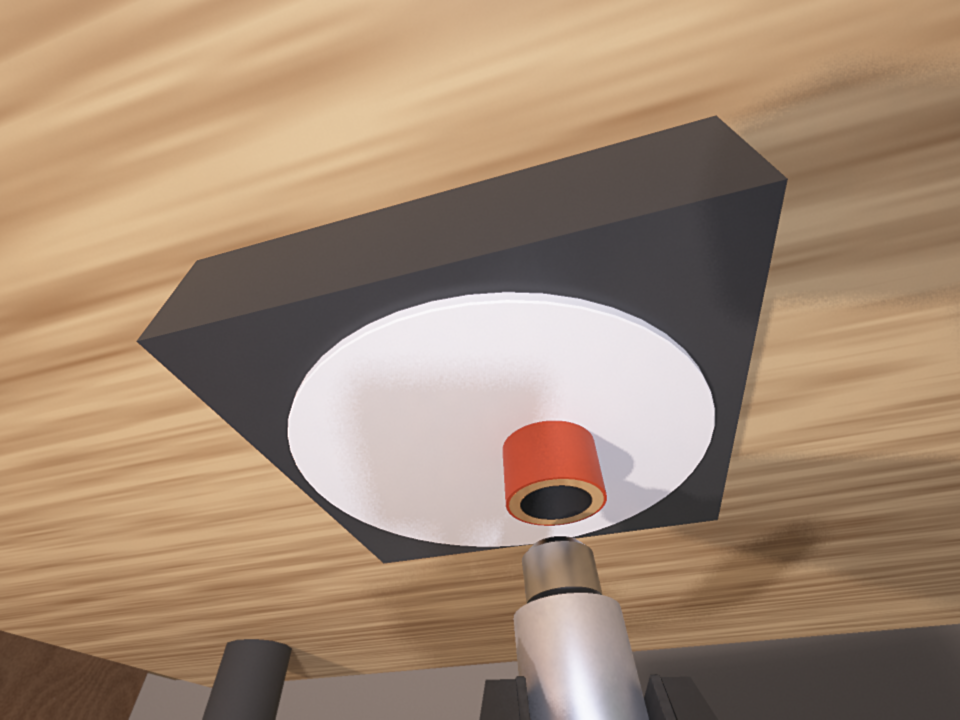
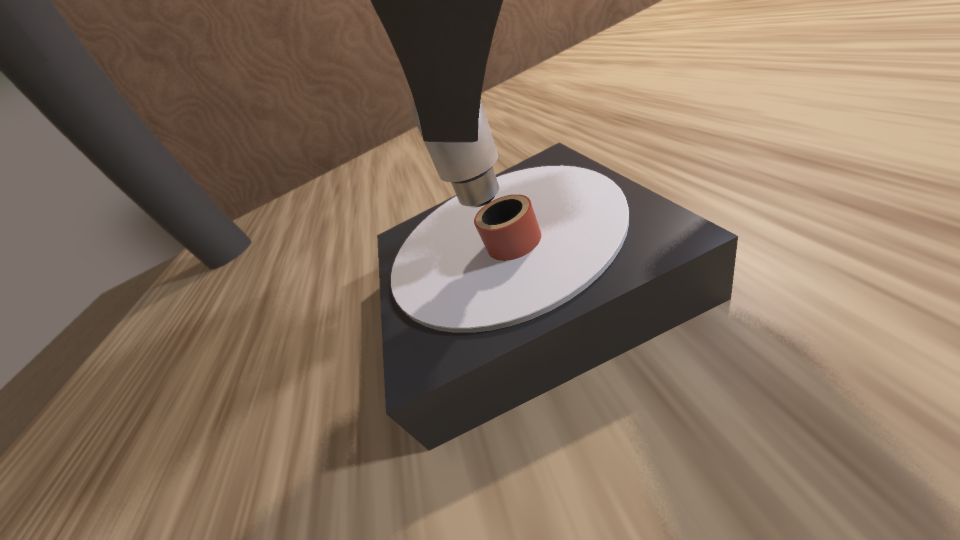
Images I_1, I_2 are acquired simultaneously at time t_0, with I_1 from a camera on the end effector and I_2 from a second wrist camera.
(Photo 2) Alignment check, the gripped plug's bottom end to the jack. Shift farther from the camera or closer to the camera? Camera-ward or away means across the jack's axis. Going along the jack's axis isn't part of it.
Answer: closer

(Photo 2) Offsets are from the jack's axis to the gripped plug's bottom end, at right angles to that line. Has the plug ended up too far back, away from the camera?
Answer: Yes

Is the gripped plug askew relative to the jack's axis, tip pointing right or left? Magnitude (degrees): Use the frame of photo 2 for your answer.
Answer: left, 3 degrees

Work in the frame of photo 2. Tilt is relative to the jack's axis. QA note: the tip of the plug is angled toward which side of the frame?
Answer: Left

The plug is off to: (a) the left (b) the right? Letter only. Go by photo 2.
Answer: a

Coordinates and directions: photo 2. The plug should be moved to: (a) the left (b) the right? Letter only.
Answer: b

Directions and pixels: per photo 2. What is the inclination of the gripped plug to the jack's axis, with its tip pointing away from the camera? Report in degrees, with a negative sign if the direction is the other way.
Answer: 2

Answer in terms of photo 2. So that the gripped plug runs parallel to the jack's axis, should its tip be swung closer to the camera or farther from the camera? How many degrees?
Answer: closer, 2 degrees
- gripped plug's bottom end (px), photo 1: (555, 547)
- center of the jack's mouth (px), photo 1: (556, 503)
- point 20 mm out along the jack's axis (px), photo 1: (569, 596)
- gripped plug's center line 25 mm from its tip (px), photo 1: (577, 678)
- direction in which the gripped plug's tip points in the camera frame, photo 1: [-0.04, -0.67, 0.74]
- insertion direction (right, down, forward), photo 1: [-0.02, -0.71, 0.70]
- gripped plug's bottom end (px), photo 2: (480, 198)
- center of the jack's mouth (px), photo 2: (501, 211)
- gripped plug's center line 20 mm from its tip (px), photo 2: (462, 149)
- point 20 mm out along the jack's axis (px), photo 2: (483, 165)
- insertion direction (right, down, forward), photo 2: [0.37, 0.71, 0.60]
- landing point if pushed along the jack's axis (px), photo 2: (488, 215)
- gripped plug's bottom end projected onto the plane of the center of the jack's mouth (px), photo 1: (551, 514)
